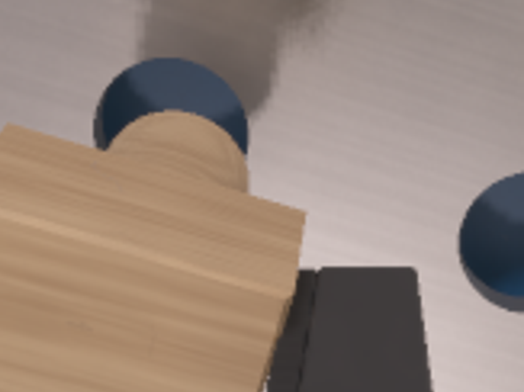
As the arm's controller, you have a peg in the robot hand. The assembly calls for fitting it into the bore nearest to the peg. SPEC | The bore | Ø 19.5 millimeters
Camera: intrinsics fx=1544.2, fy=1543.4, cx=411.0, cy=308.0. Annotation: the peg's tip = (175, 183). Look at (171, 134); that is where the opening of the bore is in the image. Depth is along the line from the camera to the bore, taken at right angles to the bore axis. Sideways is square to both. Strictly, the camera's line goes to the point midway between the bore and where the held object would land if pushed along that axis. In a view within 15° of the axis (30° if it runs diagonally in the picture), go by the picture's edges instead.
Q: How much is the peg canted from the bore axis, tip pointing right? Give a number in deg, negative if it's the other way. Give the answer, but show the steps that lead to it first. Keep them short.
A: Tip at (175, 183)
50 mm back along its center line: (101, 353)
If it were straight, that would be at (96, 353)
The difference has a component of 4.1 px right
At about 12.02 px/mm, that's 4.1 / 12.02 = 0.3 mm
Its back end leans asin(0.3 / 50) = 0° that way
So: 0
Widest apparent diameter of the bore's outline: 158 px
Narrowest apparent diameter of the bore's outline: 147 px
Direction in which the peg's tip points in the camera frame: [-0.02, -0.36, 0.93]
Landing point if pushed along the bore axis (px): (195, 142)
